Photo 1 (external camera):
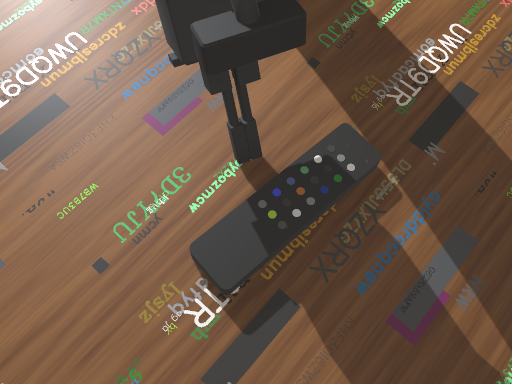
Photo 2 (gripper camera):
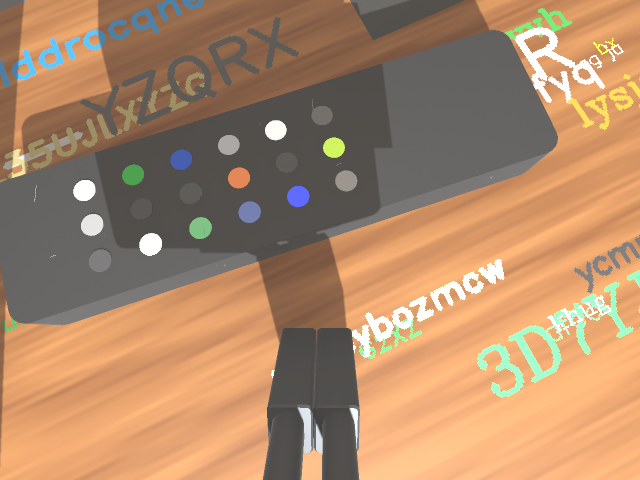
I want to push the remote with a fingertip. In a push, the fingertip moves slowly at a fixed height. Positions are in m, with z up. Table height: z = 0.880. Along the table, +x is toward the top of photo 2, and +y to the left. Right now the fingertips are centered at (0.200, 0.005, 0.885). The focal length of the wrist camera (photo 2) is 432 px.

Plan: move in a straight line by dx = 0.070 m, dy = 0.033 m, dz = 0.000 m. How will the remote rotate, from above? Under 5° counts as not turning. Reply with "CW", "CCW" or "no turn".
CW
